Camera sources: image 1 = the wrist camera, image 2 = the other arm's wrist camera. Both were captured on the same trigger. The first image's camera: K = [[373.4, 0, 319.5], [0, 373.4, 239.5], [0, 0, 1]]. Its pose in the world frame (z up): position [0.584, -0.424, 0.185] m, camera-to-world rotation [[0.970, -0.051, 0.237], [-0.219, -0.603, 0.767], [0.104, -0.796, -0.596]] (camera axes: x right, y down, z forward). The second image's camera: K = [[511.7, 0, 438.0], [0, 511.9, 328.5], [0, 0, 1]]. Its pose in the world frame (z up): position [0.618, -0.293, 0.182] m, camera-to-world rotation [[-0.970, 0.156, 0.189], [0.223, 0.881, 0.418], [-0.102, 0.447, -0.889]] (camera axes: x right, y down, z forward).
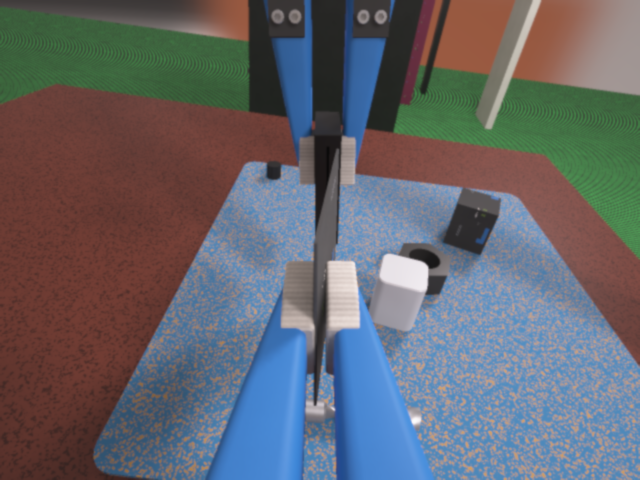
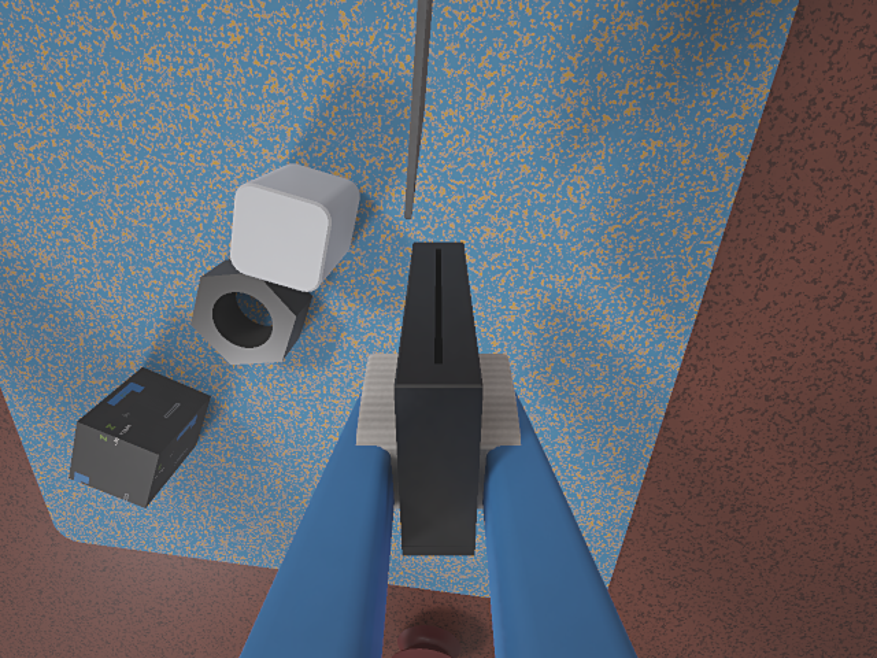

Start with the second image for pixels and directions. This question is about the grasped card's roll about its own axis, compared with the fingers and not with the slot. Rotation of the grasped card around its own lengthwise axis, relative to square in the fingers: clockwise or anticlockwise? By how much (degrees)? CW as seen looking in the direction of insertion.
0 degrees
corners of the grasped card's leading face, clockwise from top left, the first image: [336, 151], [338, 151], [335, 255], [333, 255]
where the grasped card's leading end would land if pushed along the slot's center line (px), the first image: [334, 178]
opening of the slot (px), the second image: [438, 293]
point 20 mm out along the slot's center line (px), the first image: [327, 214]
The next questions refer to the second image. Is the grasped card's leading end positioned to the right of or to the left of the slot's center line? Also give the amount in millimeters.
left, 3.7 mm
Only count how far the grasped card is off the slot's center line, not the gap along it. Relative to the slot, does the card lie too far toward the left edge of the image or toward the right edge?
It lies too far toward the left edge.
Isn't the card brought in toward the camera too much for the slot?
Yes
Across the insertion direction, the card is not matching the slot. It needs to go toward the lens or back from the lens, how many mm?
Back from the lens, 9.5 mm.
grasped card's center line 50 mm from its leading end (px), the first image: [326, 263]
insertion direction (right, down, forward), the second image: [0.00, 0.88, 0.48]
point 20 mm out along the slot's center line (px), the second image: [438, 196]
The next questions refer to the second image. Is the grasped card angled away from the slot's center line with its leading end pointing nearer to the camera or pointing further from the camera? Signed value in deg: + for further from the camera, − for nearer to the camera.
7
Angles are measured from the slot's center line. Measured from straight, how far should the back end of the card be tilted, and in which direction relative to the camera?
7°, away from the camera
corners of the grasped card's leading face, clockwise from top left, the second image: [419, 113], [424, 113], [412, 215], [404, 214]
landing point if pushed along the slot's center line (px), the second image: [420, 314]
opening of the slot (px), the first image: [327, 194]
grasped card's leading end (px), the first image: [336, 207]
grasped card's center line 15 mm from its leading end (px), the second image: [424, 47]
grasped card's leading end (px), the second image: [416, 151]
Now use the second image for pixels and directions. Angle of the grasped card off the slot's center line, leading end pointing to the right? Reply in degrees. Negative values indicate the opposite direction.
-5
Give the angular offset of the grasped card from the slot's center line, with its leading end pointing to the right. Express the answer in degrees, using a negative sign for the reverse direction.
-5
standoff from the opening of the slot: 29.8 mm
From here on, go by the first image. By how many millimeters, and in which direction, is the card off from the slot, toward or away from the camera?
9.4 mm toward the camera
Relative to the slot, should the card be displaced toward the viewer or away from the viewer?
Away from the viewer
